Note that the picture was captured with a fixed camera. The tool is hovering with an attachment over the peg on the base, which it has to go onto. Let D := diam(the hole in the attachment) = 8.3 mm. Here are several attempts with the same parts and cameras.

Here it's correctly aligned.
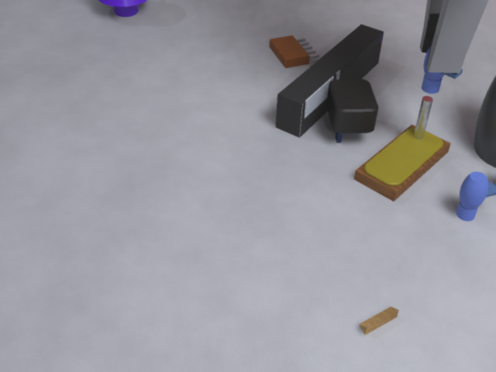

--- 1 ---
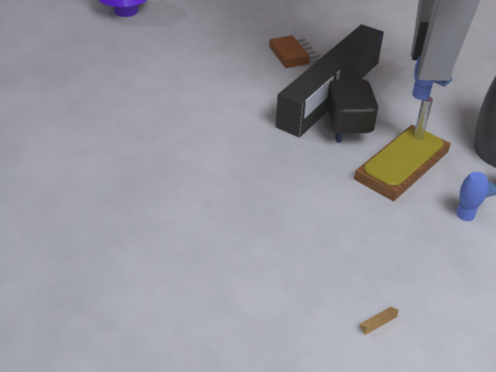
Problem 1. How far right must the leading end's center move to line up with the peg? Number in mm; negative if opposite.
5.7
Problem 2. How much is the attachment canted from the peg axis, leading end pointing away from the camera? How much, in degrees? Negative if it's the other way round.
2
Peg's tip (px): (427, 98)
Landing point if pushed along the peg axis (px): (420, 95)
